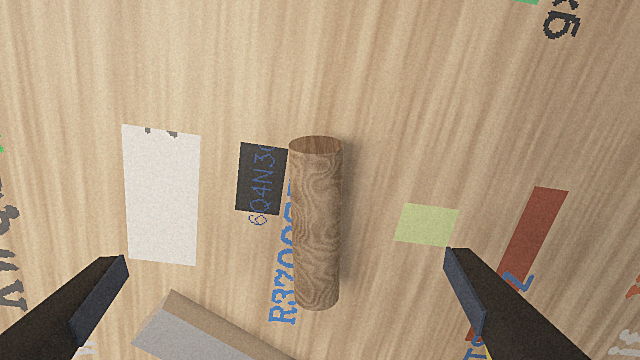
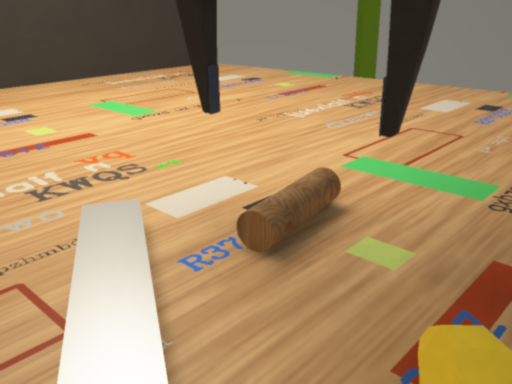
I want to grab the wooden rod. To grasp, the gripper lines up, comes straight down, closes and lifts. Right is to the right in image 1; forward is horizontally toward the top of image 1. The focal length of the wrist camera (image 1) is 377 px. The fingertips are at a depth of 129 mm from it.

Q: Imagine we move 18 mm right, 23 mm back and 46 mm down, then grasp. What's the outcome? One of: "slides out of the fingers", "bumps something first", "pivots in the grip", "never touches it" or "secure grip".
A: secure grip
